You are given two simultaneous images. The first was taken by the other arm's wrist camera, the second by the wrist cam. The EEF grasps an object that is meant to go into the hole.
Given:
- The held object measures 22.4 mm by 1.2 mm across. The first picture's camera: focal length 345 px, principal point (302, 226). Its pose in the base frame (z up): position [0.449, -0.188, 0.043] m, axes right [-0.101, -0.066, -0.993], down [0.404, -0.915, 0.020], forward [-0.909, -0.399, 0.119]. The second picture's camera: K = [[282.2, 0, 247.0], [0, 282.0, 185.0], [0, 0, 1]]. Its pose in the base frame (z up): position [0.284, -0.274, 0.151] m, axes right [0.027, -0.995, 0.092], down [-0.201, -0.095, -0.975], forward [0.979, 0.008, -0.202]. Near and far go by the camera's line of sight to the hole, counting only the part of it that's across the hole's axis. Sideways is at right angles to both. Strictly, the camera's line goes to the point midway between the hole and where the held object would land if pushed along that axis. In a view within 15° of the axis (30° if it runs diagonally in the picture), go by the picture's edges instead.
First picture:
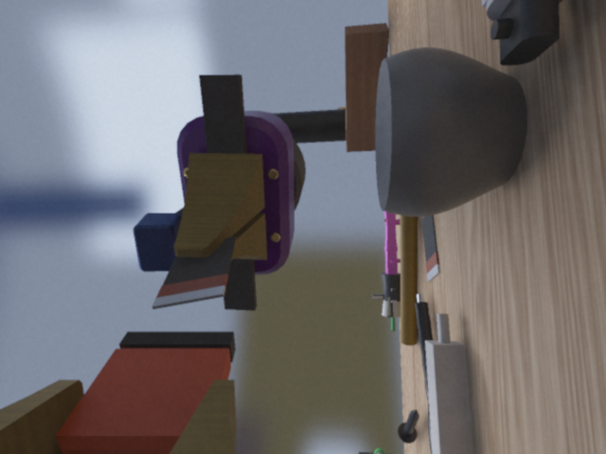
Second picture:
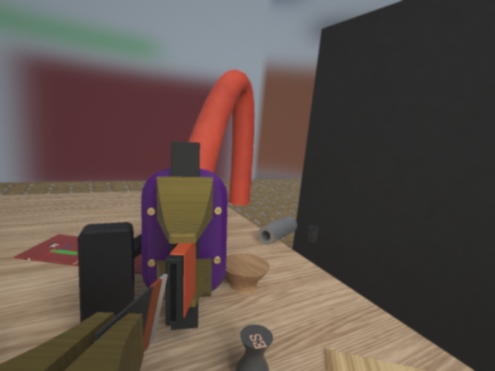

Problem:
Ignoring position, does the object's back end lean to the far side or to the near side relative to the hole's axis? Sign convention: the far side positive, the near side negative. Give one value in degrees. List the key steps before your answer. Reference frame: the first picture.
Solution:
Leading end at (187, 301)
20 mm back along its center line: (200, 263)
If it were straight, that would be at (204, 268)
The difference has a component of 3.3 px to the near side
At about 2.38 px/mm, that's 3.3 / 2.38 = 1.4 mm
Its back end leans asin(1.4 / 20) = 4° that way, so its leading end points to the far side
Answer: -4
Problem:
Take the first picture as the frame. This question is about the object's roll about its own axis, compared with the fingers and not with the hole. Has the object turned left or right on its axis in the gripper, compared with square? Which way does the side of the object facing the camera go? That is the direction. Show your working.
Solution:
Across its leading end, its midline runs from (152, 308) to (223, 295)
Square in the fingers, that would run from (150, 302) to (224, 300)
So it's rolled about 11° left
Answer: left
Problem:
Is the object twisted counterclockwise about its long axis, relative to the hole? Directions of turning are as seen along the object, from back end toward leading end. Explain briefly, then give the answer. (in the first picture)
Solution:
Across its leading end, its midline runs from (152, 308) to (223, 295)
Matched to the hole, that would run from (150, 303) to (224, 300)
So it's rolled about 11° clockwise
Answer: no
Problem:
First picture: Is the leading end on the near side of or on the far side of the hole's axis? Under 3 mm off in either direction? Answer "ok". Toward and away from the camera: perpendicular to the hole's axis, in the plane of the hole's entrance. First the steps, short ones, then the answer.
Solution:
The first picture: leading end at (187, 301), hole at (182, 339)
The second picture: leading end at (159, 306), hole at (172, 293)
Let g be the gap along the axis, d the offset away from the first picture's camera, and s the offset to the right in the first picture
s ≈ -3.3 mm
In the first picture it looks 10.4 mm out along the axis: 0.7 g - 0.71 d - 0.02 s = 10.4
In the second picture it looks -1.7 mm across the axis (right is positive): 0.55 d + 0.83 s = -1.7
Solving: g = 16.7 mm, d = 1.9 mm
Answer: ok
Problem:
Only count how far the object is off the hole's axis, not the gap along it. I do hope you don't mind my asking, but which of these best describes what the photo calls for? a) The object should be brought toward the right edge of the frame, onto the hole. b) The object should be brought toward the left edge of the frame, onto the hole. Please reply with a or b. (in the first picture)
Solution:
a
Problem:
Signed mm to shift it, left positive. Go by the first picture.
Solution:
-3.3 mm
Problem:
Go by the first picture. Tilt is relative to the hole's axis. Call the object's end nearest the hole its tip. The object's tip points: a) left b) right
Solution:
b
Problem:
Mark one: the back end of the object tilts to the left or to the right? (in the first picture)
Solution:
left
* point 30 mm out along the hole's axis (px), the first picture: (210, 277)
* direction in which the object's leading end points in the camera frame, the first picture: [0.05, 0.50, -0.87]
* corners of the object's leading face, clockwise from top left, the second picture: (164, 273), (167, 274), (154, 339), (151, 338)
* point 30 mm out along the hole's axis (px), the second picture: (143, 344)
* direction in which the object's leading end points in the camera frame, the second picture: [0.12, -0.04, 0.99]
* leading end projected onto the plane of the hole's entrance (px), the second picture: (173, 283)
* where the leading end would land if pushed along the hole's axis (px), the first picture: (168, 340)
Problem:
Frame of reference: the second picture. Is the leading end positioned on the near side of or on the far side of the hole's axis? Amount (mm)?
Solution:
near side, 3.5 mm
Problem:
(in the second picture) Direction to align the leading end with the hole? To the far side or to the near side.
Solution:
far side
